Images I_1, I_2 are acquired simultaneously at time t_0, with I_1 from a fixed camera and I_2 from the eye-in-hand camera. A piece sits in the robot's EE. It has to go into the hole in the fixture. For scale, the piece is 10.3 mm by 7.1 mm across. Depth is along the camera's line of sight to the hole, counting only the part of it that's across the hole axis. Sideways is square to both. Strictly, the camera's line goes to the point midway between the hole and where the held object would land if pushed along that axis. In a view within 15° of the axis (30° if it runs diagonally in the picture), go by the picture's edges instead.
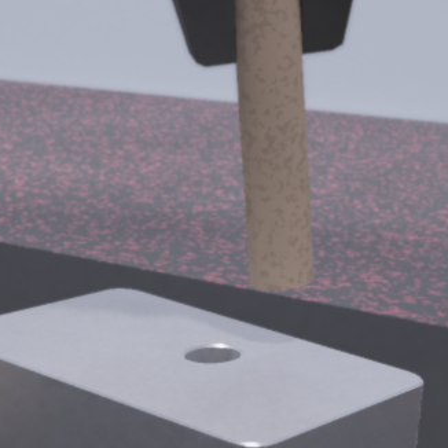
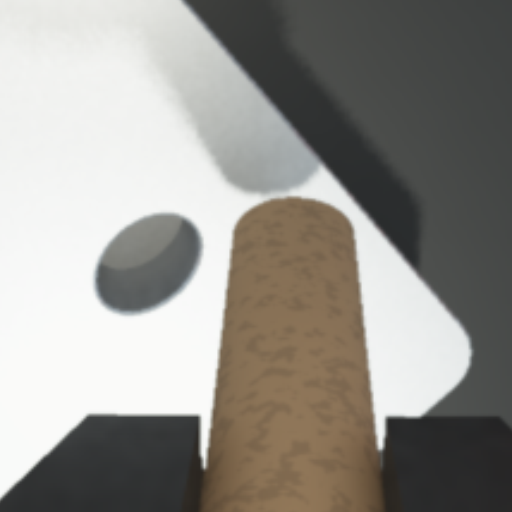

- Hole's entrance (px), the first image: (212, 353)
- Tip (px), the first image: (282, 280)
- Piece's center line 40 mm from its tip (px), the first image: (267, 40)
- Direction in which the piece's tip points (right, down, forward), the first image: [0.08, 0.93, 0.37]
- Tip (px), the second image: (293, 236)
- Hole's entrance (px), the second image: (148, 264)
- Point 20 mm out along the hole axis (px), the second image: (166, 330)
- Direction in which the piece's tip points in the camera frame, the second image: [0.03, -0.39, 0.92]
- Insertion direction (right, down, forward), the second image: [-0.15, -0.25, 0.96]
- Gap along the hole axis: 10.8 mm
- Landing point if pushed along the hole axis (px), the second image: (272, 209)
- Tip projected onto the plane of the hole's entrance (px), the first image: (276, 345)
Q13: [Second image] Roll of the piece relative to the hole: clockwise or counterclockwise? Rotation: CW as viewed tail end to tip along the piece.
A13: Clockwise
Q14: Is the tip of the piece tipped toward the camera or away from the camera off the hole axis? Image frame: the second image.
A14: Toward
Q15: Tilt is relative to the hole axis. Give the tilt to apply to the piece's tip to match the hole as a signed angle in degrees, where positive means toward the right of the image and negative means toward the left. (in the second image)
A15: -13°
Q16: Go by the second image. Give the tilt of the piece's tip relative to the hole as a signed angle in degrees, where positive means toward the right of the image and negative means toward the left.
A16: +13°
